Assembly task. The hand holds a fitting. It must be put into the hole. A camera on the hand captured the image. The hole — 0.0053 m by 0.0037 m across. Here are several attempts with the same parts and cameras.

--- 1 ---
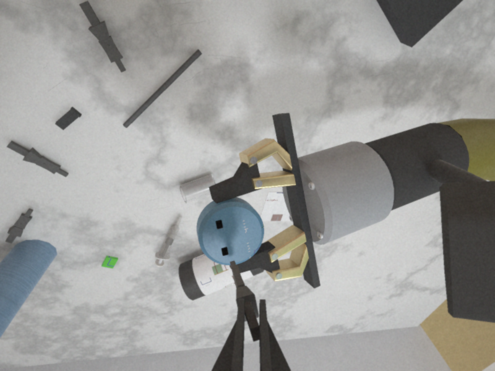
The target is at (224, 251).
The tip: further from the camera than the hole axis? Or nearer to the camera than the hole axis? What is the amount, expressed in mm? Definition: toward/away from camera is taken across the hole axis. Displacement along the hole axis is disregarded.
5.8 mm further

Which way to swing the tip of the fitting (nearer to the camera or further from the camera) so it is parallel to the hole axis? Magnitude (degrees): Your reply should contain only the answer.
3° further

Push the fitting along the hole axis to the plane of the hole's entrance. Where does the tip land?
(230, 258)

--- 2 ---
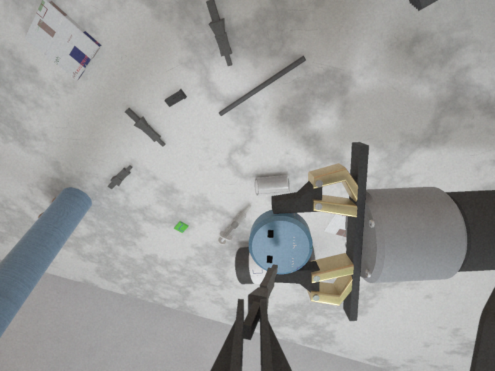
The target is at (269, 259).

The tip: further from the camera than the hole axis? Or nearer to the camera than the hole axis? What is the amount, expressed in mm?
3.8 mm nearer

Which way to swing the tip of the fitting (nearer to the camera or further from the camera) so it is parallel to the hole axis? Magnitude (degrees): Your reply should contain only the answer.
2° nearer

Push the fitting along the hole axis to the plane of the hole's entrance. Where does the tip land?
(275, 254)

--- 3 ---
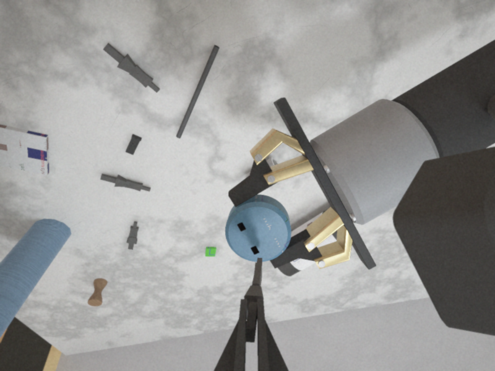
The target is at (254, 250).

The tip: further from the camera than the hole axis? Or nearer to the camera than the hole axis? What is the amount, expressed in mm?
0.7 mm further

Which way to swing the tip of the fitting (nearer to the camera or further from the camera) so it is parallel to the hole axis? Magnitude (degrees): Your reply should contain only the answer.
2° further

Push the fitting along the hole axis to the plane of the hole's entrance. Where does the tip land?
(260, 251)

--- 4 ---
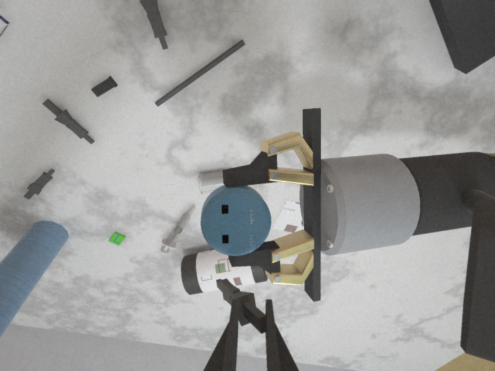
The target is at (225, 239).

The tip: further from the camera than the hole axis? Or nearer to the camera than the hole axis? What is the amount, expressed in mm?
26.3 mm further

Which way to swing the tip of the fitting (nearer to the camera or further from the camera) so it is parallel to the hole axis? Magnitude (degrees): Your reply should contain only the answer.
9° nearer

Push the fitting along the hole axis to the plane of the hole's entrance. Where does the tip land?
(218, 281)

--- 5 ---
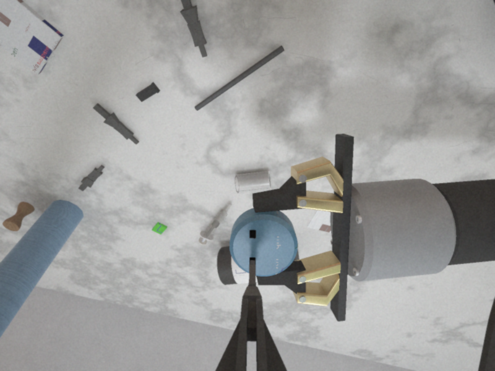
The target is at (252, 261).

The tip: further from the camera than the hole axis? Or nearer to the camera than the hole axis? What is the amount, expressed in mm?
0.0 mm

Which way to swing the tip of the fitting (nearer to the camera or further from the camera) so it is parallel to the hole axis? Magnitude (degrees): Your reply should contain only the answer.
0°

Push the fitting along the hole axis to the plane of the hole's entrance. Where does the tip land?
(252, 261)

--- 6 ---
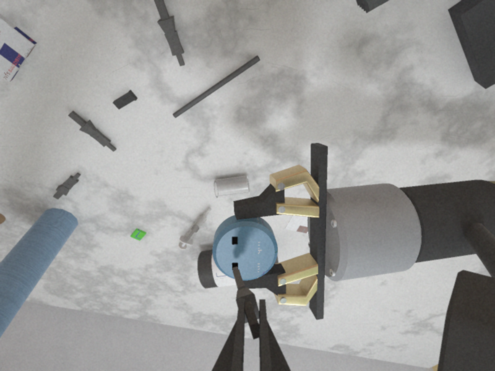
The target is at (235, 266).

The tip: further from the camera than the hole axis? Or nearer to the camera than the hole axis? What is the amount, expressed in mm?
3.1 mm nearer

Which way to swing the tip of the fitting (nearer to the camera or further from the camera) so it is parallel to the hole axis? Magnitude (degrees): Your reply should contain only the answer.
5° nearer

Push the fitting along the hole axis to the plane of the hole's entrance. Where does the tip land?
(235, 262)

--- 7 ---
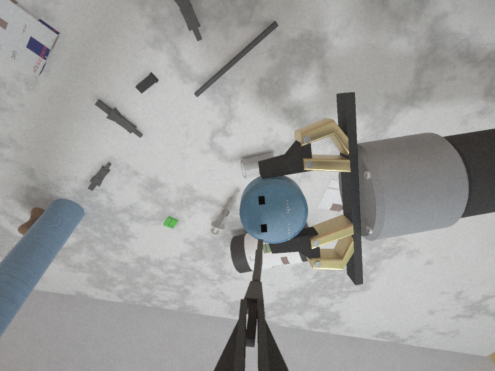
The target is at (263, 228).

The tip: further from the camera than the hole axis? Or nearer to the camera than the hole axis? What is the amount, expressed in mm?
3.5 mm further

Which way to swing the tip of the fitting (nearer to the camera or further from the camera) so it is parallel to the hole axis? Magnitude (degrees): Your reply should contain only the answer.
22° further

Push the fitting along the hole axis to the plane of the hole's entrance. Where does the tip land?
(260, 233)

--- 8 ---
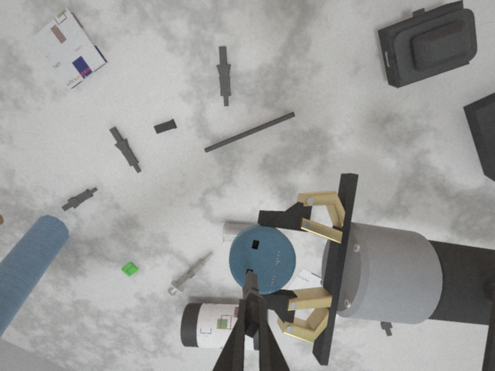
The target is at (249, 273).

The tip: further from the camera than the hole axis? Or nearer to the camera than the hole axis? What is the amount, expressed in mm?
0.1 mm further

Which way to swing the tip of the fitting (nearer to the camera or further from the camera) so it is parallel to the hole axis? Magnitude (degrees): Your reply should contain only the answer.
7° further

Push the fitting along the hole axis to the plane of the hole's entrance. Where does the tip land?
(249, 273)
